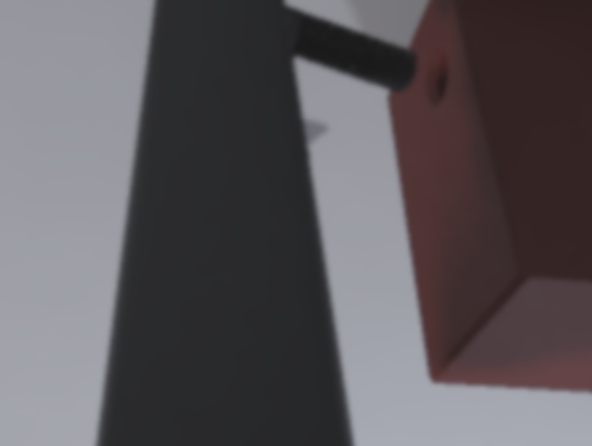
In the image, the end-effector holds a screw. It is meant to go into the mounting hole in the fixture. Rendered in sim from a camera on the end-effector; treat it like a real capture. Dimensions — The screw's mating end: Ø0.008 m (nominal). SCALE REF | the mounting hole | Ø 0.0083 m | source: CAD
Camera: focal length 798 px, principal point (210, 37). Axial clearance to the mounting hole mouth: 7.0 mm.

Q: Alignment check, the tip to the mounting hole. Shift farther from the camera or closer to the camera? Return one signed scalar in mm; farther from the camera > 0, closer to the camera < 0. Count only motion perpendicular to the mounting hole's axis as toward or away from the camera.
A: +4.5
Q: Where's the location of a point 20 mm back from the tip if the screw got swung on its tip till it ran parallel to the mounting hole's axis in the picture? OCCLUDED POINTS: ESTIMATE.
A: (288, 62)
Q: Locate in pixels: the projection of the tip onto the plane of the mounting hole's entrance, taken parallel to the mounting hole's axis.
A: (445, 75)
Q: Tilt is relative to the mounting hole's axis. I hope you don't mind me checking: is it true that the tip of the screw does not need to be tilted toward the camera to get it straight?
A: No
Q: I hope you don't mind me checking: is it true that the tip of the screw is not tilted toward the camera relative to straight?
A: Yes
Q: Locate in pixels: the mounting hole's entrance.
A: (437, 75)
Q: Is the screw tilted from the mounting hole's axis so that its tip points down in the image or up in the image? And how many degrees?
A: Down, 14°
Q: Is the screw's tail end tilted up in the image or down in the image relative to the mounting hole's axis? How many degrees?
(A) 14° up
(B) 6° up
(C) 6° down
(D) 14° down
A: A
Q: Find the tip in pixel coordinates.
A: (405, 72)
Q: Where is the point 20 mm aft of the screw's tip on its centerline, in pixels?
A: (300, 34)
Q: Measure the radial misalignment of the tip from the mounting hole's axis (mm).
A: 4.5 mm
